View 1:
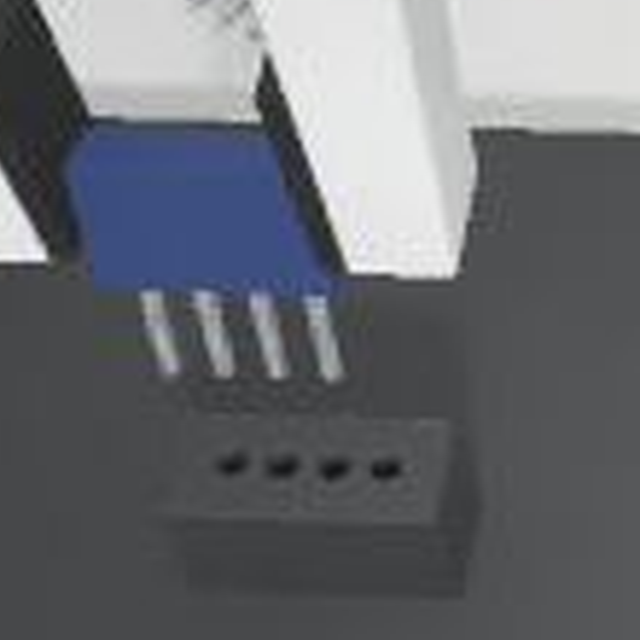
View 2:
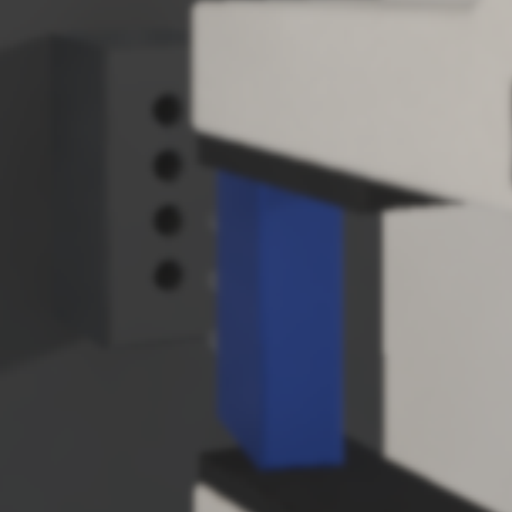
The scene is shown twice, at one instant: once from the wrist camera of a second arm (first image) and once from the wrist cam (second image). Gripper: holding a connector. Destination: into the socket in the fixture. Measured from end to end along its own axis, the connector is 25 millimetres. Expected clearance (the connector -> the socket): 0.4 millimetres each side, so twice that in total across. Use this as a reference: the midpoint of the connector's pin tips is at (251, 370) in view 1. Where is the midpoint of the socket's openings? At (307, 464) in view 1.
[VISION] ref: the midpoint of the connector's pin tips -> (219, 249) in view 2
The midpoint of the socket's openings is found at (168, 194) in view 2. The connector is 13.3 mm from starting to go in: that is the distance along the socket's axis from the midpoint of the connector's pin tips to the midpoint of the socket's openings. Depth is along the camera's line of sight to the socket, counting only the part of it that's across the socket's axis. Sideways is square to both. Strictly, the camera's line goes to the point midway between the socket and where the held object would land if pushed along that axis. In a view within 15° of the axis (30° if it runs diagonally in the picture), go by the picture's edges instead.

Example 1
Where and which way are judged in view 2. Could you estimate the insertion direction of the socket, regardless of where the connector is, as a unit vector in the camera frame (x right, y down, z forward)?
[-0.37, 0.00, 0.93]
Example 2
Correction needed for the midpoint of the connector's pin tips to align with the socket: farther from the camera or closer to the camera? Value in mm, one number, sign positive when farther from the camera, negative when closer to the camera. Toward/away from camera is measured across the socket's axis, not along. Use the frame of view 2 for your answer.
0.1
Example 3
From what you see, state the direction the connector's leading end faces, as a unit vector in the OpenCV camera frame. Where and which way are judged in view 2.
[-0.17, -0.01, 0.99]
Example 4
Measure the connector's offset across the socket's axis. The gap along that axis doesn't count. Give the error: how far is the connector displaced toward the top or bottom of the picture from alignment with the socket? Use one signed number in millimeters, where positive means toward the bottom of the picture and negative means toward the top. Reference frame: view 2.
+2.8 mm
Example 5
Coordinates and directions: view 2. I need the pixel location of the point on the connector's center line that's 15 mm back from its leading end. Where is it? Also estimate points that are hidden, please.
(265, 290)
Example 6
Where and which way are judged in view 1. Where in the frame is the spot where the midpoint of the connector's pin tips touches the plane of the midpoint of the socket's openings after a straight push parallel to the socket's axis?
(285, 453)
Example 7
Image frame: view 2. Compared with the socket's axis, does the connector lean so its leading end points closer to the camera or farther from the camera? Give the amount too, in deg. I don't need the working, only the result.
11° farther
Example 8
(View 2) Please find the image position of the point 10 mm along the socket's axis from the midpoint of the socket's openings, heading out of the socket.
(215, 212)
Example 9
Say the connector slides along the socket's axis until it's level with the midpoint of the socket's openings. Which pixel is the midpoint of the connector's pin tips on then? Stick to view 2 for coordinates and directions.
(155, 222)
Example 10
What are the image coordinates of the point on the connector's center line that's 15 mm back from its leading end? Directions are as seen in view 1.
(217, 241)
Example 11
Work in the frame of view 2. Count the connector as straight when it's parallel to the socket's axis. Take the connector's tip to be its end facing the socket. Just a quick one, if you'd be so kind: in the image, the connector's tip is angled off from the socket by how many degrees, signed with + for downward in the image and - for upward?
-5°
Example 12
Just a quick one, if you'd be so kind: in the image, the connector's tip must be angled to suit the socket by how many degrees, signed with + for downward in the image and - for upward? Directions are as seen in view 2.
+5°
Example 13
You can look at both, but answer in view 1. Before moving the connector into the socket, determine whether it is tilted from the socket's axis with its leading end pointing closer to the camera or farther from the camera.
closer
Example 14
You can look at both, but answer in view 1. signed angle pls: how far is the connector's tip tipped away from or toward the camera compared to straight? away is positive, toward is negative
-11°
